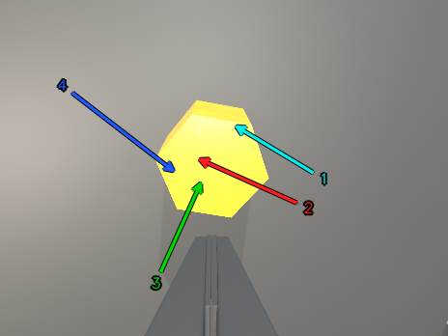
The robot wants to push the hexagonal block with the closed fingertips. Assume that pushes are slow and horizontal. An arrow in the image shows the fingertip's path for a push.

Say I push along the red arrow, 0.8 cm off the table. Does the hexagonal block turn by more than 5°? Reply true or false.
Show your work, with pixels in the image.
The push goes from (295, 202) to (200, 159).
In the image, it goes mostly left.
The center of mass is at (212, 154). Projected to the push's height, it's at (212, 148).
The push's line passes below the center of mass.
Pushing left, below the center of mass, turns it clockwise.
Answer: true
